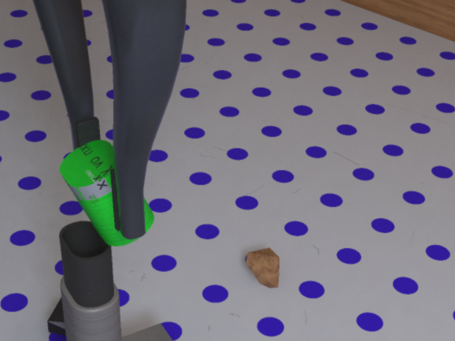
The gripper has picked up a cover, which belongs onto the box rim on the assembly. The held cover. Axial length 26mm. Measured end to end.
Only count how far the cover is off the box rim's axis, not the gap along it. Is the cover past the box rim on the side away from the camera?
Yes

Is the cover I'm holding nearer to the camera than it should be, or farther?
It's farther than it should be.

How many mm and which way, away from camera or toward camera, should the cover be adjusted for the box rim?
3 mm toward the camera.

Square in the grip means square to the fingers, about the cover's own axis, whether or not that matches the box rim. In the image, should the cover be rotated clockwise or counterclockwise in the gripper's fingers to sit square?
clockwise

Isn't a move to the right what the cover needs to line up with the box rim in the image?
No

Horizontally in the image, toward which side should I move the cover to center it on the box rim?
The left.

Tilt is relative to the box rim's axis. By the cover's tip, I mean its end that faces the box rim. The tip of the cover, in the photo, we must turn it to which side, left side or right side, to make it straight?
left

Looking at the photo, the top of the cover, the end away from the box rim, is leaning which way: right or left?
left
